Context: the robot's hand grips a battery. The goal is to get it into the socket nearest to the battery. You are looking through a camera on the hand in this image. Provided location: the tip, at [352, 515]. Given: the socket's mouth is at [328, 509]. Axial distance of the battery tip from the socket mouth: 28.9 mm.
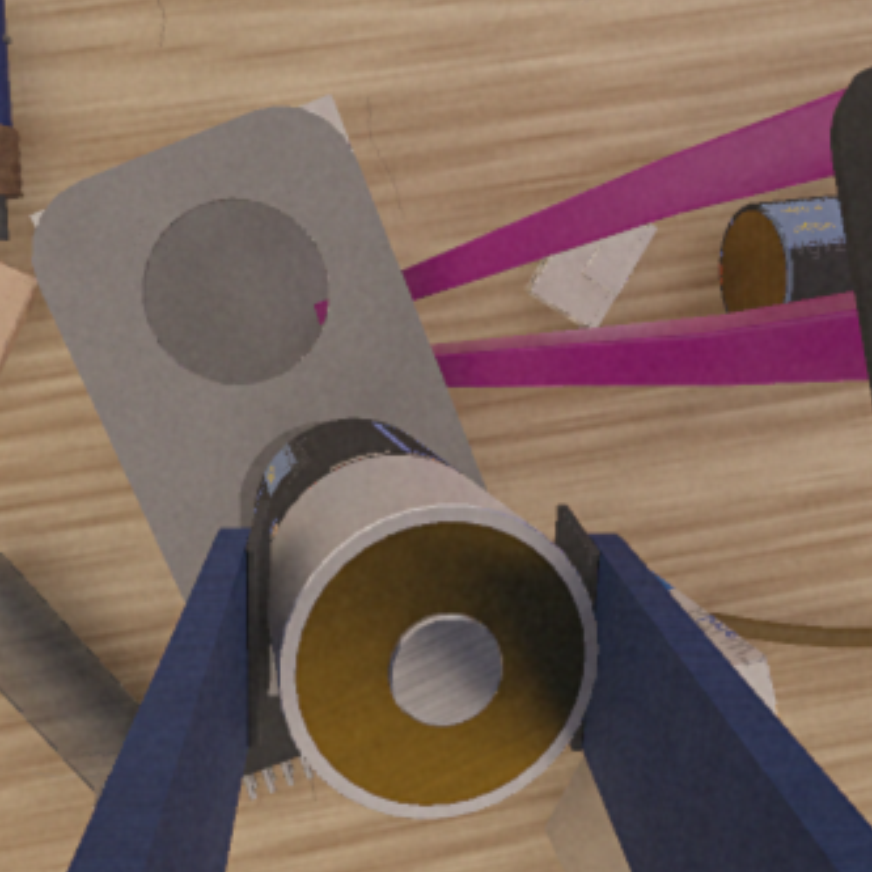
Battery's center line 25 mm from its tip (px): [379, 559]
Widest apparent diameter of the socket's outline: 179 px
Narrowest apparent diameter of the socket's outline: 173 px
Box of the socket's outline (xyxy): [238, 420, 417, 595]
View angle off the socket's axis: 14°
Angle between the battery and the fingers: 10°
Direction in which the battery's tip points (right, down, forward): [-0.16, -0.13, 0.98]
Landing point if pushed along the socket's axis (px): [341, 479]
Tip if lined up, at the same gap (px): [336, 550]
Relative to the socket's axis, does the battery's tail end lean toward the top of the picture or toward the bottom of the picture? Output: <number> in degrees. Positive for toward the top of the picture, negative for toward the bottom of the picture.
0
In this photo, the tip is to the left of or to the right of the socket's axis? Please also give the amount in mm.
3 mm right
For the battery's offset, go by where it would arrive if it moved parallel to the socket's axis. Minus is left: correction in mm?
-3 mm
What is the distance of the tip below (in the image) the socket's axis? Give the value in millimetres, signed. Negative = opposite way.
-6
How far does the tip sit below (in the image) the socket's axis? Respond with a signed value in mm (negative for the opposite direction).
-6
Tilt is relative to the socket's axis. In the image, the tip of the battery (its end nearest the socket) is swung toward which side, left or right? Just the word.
left
